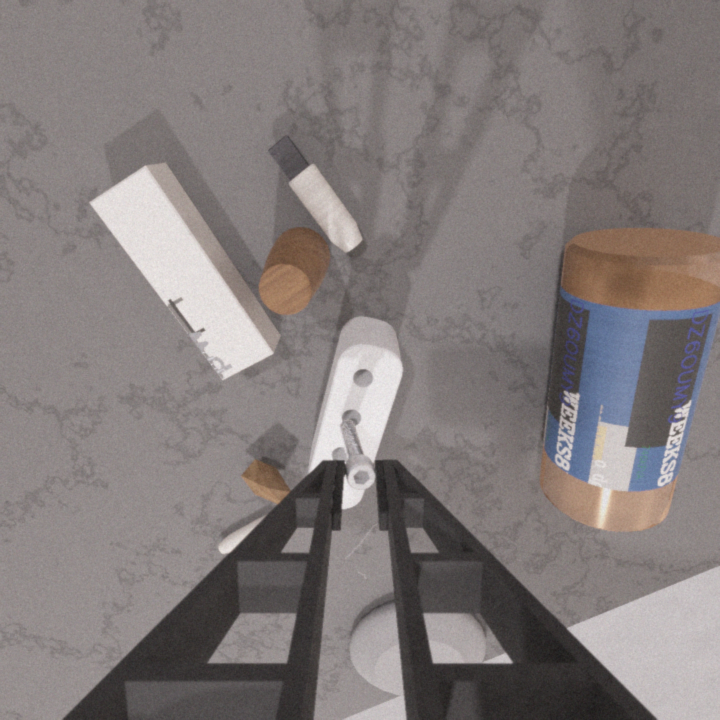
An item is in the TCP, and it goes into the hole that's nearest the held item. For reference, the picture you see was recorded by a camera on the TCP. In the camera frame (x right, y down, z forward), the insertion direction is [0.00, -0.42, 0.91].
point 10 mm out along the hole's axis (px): (351, 432)
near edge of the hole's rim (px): (351, 409)
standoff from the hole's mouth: 3 mm
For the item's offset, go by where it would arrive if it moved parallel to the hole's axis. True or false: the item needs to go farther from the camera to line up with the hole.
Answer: False
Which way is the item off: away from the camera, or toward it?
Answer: away
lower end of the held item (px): (347, 426)
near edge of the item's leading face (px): (347, 419)
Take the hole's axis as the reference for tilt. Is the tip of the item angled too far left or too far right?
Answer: Too far left
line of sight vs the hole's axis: 32 degrees
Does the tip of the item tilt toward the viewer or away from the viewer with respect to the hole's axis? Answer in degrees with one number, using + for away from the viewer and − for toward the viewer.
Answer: +7
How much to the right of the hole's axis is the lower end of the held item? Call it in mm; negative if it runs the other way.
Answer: -2
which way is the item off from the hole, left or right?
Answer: left
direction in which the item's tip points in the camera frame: [-0.15, -0.30, 0.94]
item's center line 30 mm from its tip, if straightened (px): (344, 478)
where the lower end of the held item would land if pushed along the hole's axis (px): (347, 422)
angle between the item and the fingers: 11 degrees
